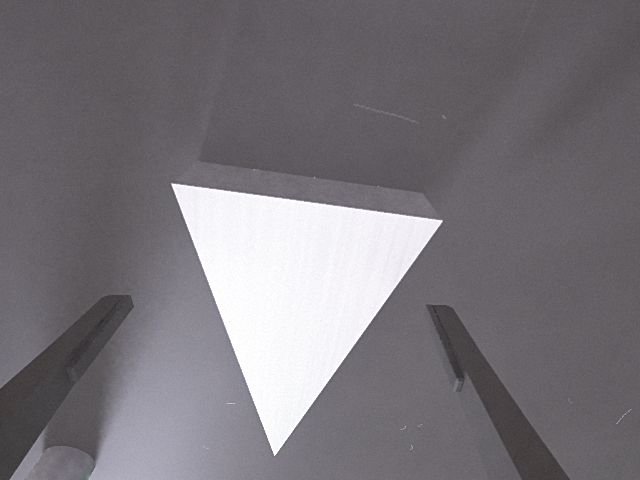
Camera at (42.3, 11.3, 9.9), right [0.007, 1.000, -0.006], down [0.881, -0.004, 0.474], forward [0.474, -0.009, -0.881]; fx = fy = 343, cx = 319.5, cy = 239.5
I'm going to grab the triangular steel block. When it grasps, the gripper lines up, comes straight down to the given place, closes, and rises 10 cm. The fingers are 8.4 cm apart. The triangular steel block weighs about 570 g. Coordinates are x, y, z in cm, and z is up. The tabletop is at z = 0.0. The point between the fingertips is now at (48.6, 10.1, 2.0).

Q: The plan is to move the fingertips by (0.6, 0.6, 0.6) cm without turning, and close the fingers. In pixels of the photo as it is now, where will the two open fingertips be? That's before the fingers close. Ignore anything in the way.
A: (150, 328) and (448, 337)

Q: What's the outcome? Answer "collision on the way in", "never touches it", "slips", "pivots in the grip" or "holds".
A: never touches it
